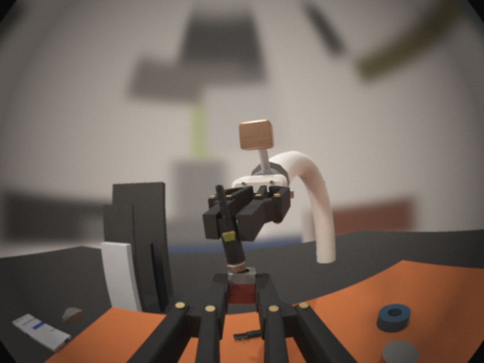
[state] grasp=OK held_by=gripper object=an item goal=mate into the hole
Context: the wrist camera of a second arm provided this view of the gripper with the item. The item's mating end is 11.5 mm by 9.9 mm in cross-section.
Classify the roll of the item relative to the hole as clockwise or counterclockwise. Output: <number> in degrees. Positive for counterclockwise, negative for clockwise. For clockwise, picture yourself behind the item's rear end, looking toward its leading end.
-2

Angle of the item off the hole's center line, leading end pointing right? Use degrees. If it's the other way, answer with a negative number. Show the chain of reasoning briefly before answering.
Leading end at (238, 270)
50 mm back along its center line: (221, 197)
If it were straight, that would be at (238, 195)
The difference has a component of 17.3 px left
At about 1.52 px/mm, that's 17.3 / 1.52 = 11.4 mm
Its rear end leans asin(11.4 / 50) = 13° that way, so its leading end points right
So: 13

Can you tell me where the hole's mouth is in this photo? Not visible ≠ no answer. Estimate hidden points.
(242, 270)

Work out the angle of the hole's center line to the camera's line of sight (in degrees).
72 degrees

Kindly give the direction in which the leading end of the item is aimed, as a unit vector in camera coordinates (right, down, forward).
[0.23, 0.96, -0.18]

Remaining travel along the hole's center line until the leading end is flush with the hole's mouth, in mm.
1.6 mm

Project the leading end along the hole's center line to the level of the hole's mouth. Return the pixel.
(238, 272)
